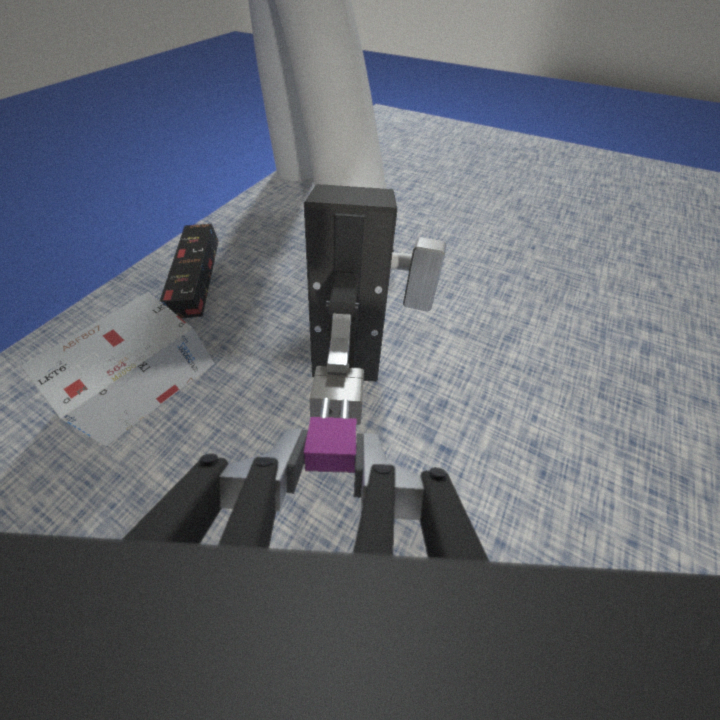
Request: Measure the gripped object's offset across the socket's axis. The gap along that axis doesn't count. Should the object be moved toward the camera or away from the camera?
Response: away from the camera
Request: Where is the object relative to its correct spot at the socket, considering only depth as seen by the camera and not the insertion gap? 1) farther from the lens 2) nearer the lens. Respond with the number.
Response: 2
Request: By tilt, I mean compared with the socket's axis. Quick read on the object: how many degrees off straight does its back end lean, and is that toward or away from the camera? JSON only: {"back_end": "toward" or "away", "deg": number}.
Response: {"back_end": "toward", "deg": 6.9}
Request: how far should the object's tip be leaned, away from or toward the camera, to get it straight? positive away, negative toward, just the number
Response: -6.9°
